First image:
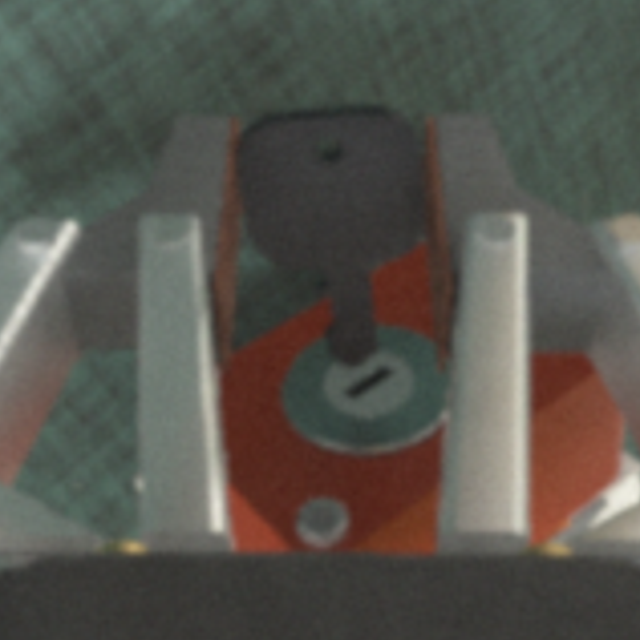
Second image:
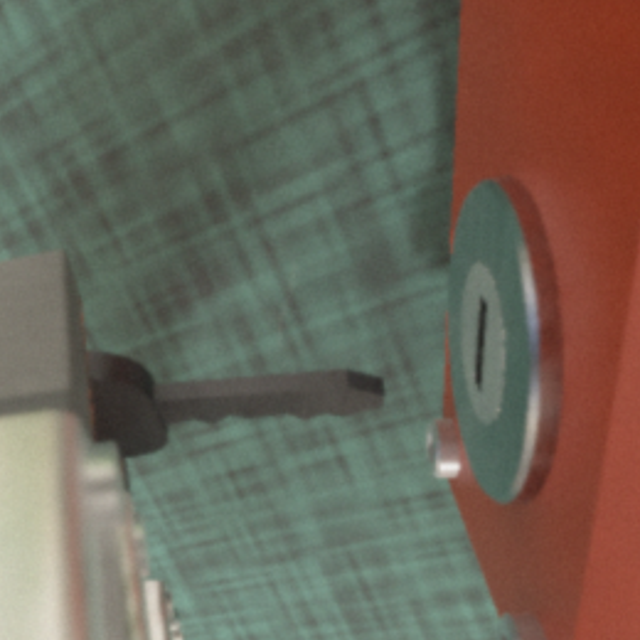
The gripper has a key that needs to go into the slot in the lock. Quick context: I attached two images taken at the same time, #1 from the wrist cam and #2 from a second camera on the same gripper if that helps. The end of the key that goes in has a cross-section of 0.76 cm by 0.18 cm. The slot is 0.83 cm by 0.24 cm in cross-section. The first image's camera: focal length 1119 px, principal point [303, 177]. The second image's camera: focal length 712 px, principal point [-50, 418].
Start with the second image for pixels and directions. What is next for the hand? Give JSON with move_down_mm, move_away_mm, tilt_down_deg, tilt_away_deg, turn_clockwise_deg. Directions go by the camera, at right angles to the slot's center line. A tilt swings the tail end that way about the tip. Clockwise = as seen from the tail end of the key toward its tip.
{"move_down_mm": -3.5, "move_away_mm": -0.4, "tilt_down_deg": 0, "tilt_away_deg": 0, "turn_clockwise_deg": -39}
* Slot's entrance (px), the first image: [368, 382]
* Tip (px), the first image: [353, 363]
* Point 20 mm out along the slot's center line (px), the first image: [357, 282]
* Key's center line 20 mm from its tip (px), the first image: [340, 257]
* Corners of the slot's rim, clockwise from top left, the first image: [342, 392], [384, 365], [394, 373], [352, 400]
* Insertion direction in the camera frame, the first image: [0.11, 0.82, 0.56]
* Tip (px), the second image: [383, 392]
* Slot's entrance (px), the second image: [481, 344]
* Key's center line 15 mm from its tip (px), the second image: [206, 403]
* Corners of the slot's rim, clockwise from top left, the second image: [480, 292], [488, 304], [481, 393], [474, 380]
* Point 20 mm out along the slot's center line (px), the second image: [228, 365]
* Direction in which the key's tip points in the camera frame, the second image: [0.90, -0.06, -0.42]
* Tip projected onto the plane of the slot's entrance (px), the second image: [482, 385]
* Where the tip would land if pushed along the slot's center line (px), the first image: [357, 398]
